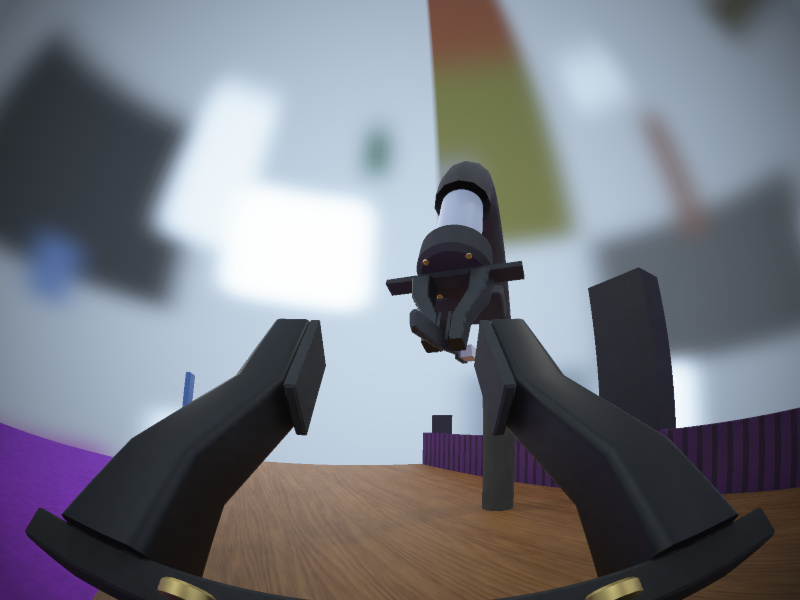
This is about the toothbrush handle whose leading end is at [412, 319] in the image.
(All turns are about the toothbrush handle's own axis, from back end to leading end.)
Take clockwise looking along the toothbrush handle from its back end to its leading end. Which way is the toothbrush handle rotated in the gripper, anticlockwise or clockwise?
Clockwise
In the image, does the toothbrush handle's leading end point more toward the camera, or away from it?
Toward
